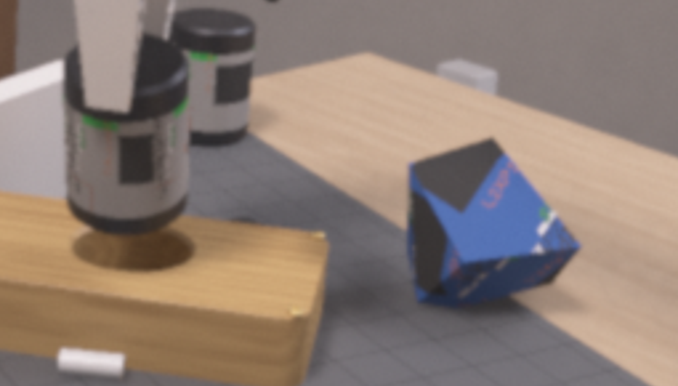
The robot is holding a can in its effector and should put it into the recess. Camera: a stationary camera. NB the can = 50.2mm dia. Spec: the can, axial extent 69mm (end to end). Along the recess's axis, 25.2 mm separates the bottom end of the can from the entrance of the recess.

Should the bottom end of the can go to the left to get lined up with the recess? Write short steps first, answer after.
Bottom at (127, 203), recess at (131, 245)
Gap along the axis ≈ 25.2 mm
Pushed straight in, it lands at (123, 259)
Its miss has a component of 7.2 px to the left
Scale that way ≈ 2.36 px/mm
Offset = 7.2 / 2.36 = 3.1 mm
Final answer: No
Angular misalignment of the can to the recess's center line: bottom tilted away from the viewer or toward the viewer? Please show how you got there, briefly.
If it were straight, the can would be seen about 68° from end-on
It's seen about 55° from end-on
Its upper end leans 68 - 55 = 13° toward the viewer, so its bottom points away from the viewer
Final answer: Away
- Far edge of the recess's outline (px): (133, 222)
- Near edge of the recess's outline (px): (130, 270)
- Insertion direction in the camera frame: [-0.08, 0.95, 0.29]
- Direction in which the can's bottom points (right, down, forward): [-0.02, 0.87, 0.50]
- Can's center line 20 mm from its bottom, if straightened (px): (130, 157)
